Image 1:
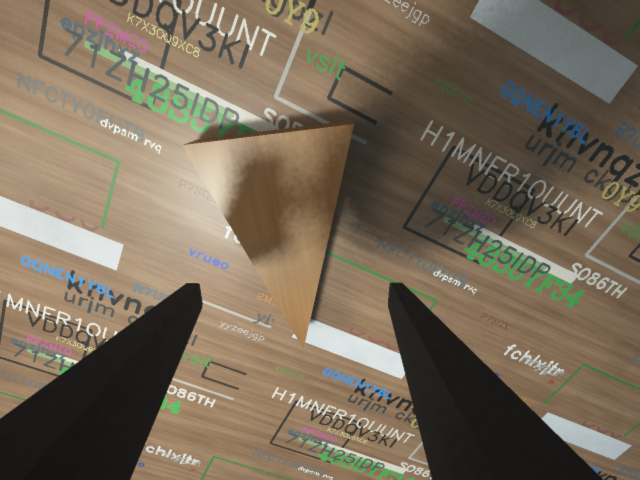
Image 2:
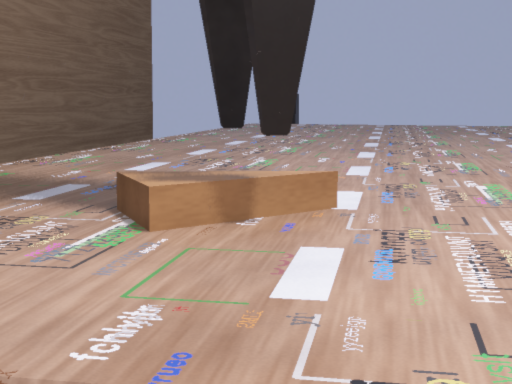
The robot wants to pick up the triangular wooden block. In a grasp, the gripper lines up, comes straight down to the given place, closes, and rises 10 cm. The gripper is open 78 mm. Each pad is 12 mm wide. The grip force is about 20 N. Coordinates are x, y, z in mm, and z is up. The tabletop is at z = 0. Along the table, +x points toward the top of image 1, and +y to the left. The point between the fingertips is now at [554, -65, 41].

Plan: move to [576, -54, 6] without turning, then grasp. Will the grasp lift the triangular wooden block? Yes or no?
Yes

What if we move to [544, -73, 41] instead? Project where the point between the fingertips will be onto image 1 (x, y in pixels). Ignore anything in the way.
[313, 314]

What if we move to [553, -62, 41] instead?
[287, 295]

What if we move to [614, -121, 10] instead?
[425, 135]
